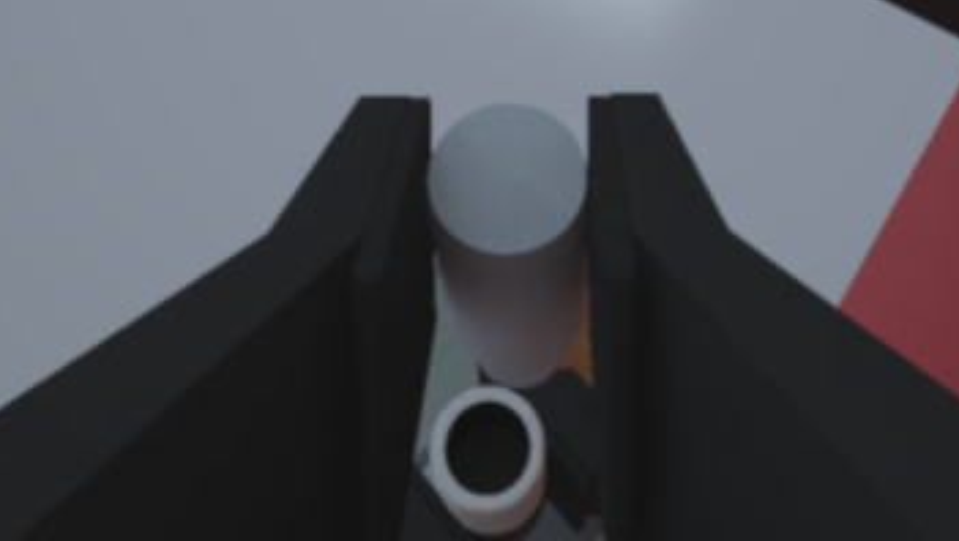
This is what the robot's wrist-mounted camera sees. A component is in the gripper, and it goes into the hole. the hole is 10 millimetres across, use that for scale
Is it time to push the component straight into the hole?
No. Move the component 4.2 mm to the left and 4.6 mm toward the bottom of the picture. Then slide it straight in.

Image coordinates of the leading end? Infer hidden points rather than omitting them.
(519, 341)

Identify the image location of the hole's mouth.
(487, 447)

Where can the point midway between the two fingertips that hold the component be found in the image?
(510, 210)

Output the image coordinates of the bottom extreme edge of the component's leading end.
(519, 387)

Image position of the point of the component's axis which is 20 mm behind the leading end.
(514, 267)

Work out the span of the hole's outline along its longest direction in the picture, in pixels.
96

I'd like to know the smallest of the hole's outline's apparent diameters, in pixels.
86

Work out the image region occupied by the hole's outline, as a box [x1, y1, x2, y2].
[444, 400, 530, 496]

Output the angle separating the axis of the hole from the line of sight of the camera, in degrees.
12.8

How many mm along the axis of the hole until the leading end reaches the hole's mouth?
Unclear when looking along the axis: about 20 to 35 mm. A look from the side would help.

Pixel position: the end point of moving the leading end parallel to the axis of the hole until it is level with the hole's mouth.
(524, 403)

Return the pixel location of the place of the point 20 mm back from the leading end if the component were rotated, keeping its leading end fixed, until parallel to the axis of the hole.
(514, 269)
